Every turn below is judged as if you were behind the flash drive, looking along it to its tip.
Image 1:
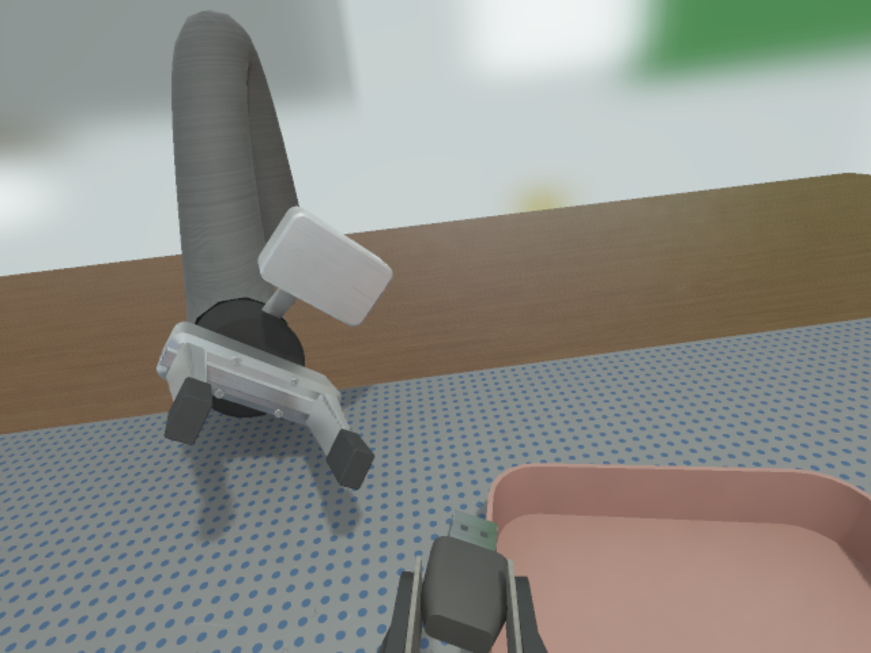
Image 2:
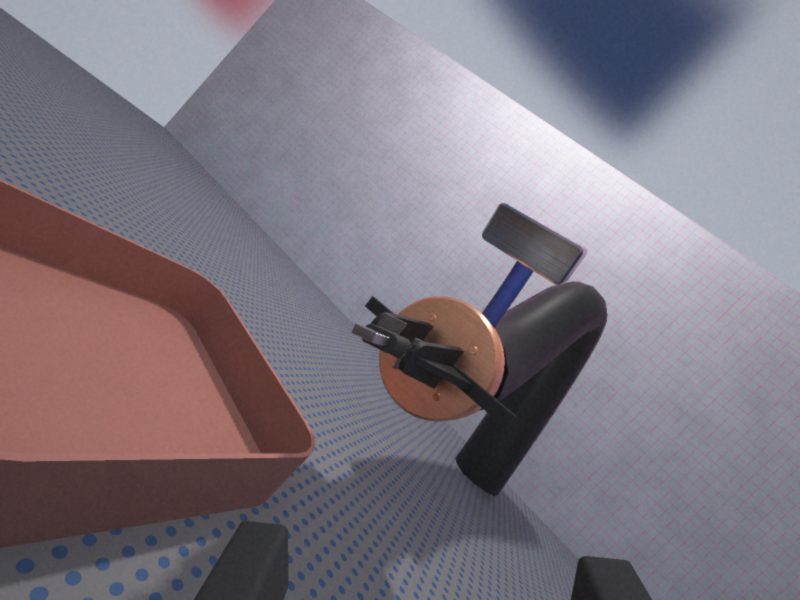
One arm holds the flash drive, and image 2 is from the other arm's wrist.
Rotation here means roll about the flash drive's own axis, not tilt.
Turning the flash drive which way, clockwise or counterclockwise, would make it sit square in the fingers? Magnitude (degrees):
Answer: counterclockwise, 15°
